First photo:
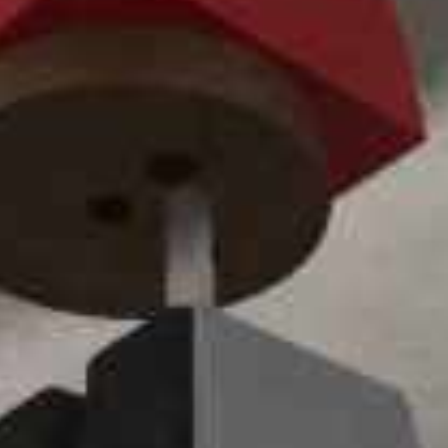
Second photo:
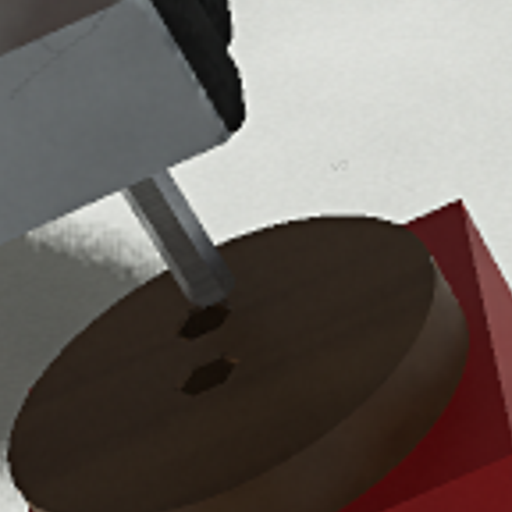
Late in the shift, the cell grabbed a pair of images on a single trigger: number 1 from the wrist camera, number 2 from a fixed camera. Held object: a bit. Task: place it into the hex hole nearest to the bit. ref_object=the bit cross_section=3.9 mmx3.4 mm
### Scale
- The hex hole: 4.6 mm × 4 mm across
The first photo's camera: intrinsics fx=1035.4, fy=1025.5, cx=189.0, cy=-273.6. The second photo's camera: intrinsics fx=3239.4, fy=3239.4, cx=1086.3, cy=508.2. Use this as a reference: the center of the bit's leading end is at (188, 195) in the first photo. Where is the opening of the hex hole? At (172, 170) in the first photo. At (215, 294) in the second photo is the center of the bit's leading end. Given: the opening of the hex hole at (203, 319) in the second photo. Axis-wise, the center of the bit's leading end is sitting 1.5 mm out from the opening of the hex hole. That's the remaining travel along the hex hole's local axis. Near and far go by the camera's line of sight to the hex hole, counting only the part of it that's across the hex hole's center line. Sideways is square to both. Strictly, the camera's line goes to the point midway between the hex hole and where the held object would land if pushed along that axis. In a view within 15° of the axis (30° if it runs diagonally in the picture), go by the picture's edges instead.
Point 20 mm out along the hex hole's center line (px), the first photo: (167, 432)
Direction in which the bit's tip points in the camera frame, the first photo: [0.00, -0.54, 0.84]
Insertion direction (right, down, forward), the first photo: [0.00, -0.54, 0.84]
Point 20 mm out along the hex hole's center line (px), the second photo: (72, 112)
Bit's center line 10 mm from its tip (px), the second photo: (151, 192)
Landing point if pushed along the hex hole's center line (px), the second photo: (224, 309)
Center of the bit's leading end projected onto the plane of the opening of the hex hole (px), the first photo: (188, 179)
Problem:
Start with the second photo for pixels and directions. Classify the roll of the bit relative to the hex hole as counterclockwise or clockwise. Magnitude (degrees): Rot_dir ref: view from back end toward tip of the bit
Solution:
Unclear from this view: somewhere between 15 deg clockwise and 17 deg counterclockwise. I'd look again from closer, or from another side.
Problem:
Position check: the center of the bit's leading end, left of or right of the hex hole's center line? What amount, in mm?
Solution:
1.8 mm right
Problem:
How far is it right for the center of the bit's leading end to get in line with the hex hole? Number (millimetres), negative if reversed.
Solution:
-1.8
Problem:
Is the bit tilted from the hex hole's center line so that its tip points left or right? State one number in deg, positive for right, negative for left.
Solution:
0
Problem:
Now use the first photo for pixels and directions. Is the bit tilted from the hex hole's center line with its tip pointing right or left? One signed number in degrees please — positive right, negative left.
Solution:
0
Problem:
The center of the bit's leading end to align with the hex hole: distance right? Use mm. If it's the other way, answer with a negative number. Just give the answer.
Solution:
-1.4
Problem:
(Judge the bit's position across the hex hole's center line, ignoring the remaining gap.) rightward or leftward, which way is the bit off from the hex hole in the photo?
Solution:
rightward
